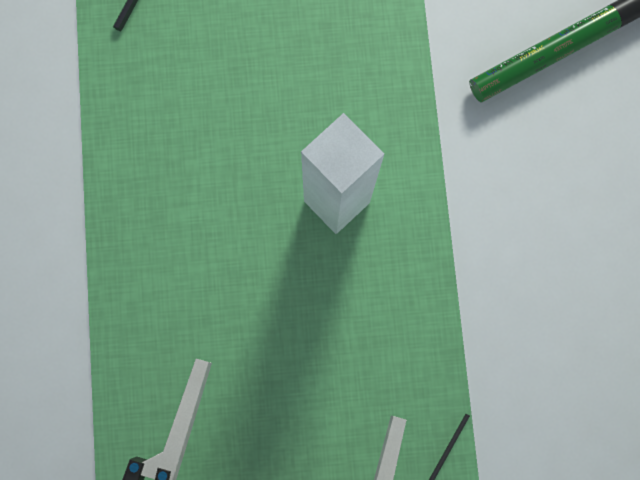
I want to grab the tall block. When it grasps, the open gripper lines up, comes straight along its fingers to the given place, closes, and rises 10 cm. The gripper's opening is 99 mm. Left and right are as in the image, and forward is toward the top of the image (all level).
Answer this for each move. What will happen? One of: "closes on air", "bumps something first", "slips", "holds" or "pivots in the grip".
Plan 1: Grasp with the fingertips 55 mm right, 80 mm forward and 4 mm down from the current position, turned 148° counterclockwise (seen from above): bumps something first
